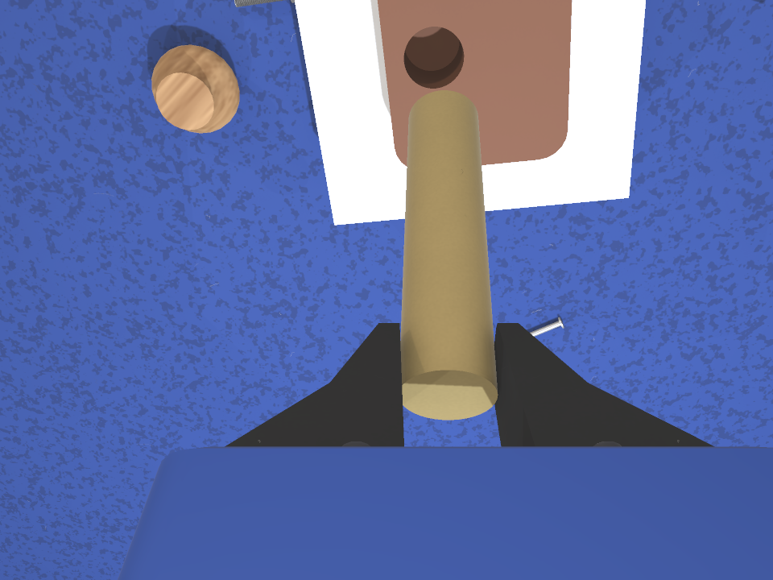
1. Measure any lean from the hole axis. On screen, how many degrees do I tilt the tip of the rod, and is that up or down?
18.3°, down

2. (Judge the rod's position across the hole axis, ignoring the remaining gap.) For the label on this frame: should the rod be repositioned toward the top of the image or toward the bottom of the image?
Top

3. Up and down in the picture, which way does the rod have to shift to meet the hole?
Up

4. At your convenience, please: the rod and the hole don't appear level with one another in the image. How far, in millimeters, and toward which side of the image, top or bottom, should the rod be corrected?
Toward the top, 0.9 mm
